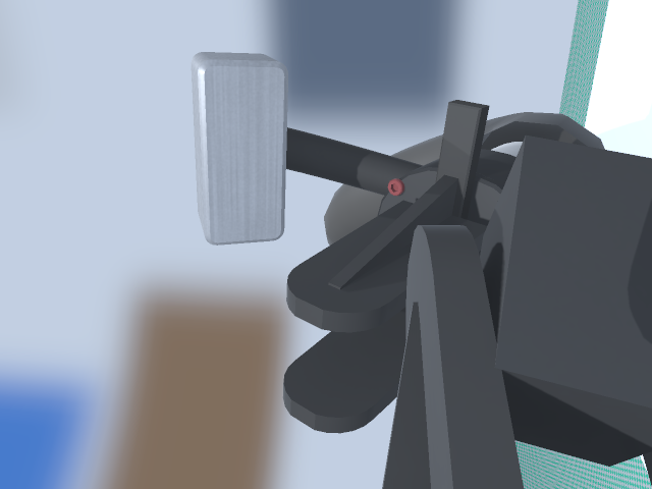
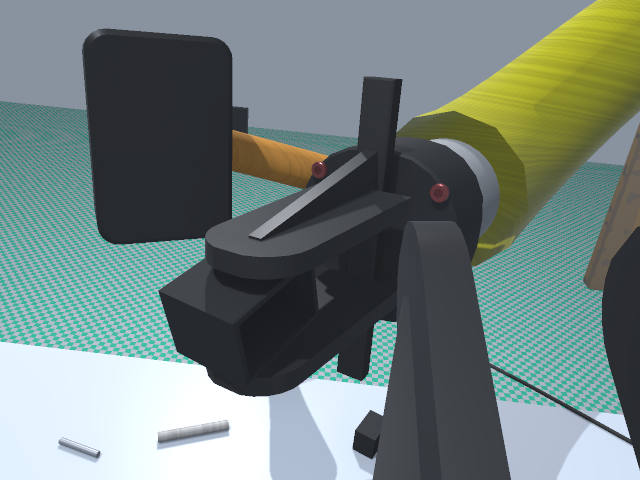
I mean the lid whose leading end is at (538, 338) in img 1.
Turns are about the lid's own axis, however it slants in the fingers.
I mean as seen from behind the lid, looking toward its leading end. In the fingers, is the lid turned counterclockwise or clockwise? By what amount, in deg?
clockwise, 15.0 degrees
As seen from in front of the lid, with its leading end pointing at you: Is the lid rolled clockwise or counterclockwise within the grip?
counterclockwise
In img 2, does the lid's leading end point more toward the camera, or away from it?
toward
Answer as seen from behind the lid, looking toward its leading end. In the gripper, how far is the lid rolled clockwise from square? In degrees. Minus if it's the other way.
+15.0
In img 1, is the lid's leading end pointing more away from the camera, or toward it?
away
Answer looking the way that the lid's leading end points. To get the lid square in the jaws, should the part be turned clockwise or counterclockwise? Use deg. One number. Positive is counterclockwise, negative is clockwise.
+15.0
